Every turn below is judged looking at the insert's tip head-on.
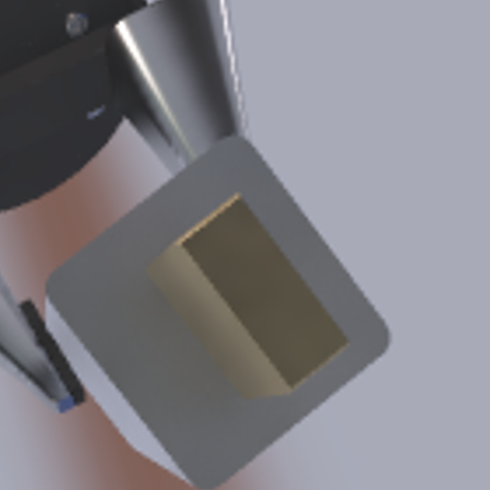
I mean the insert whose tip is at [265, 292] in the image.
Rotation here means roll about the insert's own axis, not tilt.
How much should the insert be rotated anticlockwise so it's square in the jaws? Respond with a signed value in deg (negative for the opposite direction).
-11
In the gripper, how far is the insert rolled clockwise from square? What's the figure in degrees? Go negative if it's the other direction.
-11
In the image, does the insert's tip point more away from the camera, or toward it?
Toward
